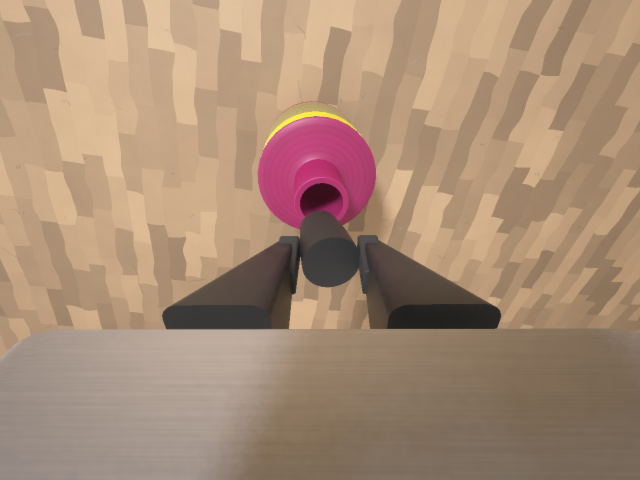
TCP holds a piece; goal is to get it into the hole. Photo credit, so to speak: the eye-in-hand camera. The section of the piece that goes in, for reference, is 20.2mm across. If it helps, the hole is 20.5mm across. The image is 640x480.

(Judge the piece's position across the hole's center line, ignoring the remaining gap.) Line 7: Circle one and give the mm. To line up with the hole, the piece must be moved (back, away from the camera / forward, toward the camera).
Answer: Forward, toward the camera, 3 mm
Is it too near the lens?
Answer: No
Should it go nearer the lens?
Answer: Yes
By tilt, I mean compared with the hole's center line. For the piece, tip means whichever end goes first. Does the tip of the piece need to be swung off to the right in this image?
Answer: Yes.
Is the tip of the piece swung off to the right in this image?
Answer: No.
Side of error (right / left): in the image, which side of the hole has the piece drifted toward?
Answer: Left
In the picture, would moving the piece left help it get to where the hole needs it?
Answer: No
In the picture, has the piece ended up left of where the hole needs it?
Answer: Yes
